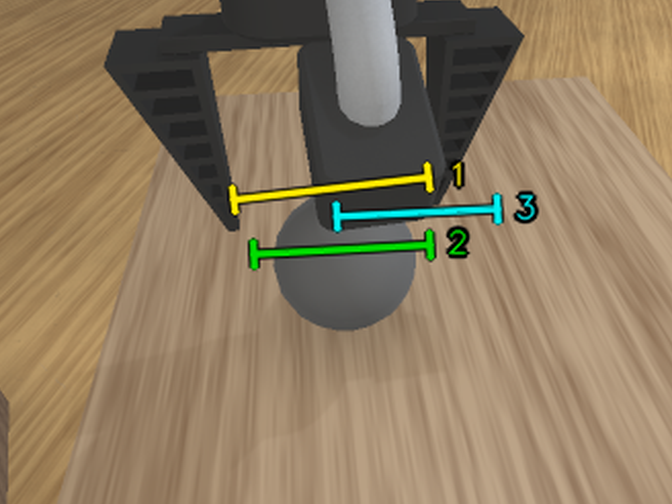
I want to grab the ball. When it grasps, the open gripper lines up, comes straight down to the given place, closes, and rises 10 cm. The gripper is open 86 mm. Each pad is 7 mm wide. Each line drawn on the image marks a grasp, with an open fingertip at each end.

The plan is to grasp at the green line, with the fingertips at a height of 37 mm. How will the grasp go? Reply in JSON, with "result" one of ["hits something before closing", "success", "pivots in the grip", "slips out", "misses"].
{"result": "success"}
